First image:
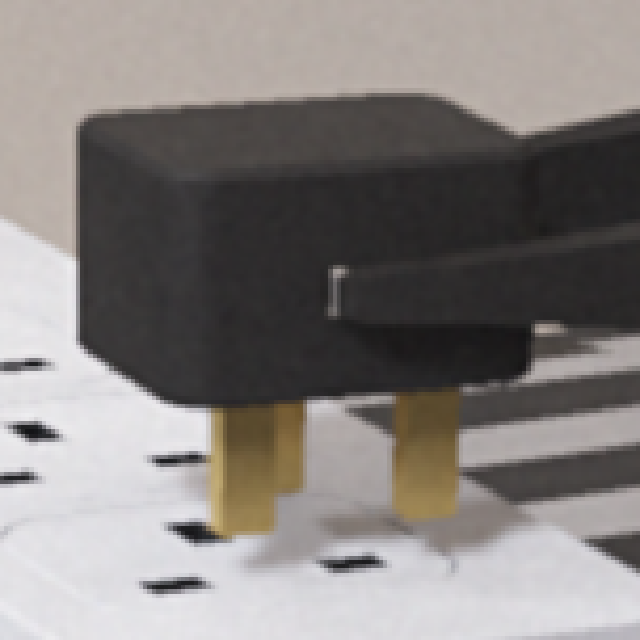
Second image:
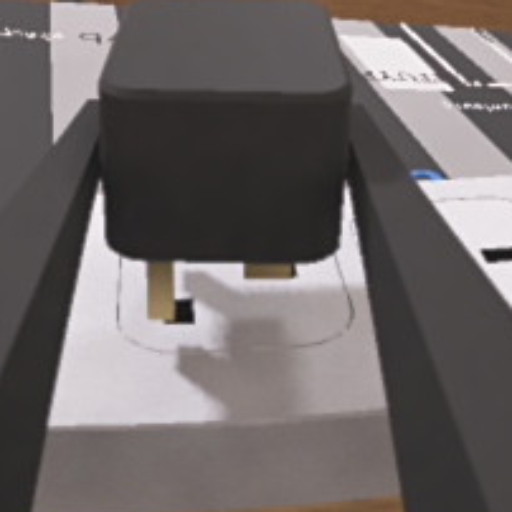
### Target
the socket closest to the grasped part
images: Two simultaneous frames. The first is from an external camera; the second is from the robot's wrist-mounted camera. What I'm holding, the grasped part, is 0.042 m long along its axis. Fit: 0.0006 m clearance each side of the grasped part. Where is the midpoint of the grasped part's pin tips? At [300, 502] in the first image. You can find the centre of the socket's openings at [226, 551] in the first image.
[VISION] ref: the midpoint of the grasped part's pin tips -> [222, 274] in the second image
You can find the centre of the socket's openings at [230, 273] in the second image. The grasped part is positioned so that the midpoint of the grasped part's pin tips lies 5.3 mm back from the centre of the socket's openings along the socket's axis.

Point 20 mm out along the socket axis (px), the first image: [231, 378]
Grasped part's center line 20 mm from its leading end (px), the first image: [303, 329]
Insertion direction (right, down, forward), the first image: [-0.03, 0.94, 0.35]
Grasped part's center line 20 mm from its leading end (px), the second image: [223, 170]
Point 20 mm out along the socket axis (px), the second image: [229, 175]
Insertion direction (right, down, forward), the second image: [0.00, 0.94, 0.35]
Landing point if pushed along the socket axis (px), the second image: [222, 299]
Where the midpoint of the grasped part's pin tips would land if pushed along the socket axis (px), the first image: [299, 548]
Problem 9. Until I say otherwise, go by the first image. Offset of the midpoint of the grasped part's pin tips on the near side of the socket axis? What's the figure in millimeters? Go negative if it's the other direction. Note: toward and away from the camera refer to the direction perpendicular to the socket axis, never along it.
-1.9
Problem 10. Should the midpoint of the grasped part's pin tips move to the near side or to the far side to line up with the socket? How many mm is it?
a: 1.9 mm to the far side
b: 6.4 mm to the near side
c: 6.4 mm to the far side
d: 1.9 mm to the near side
d
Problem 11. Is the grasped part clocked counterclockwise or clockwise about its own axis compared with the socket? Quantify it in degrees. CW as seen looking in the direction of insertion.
Clockwise, 4 deg
